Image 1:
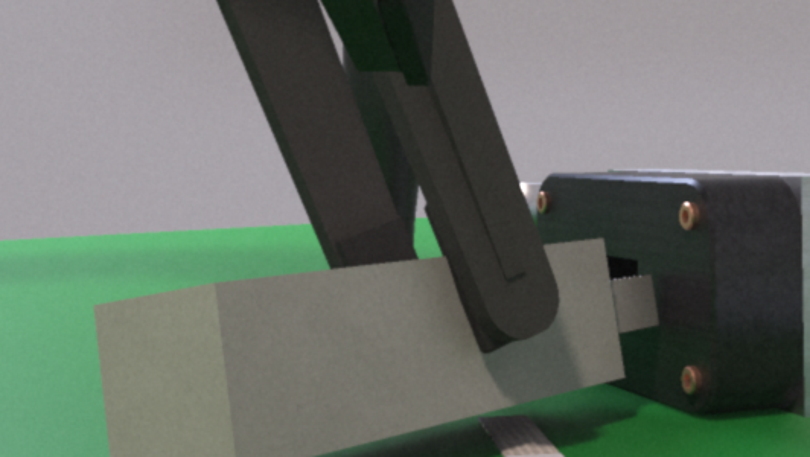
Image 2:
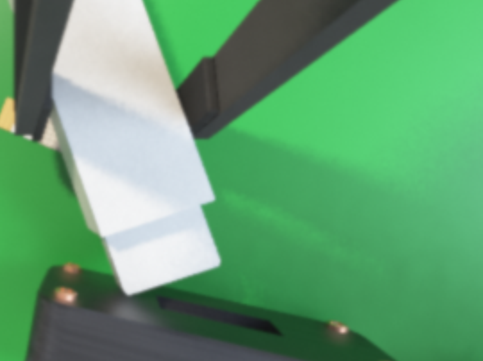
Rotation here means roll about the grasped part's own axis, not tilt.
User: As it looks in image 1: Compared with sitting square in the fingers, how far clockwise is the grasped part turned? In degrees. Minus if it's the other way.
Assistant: 3
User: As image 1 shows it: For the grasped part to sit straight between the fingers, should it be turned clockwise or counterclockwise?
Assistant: counterclockwise
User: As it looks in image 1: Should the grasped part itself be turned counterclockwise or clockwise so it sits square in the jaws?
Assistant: counterclockwise
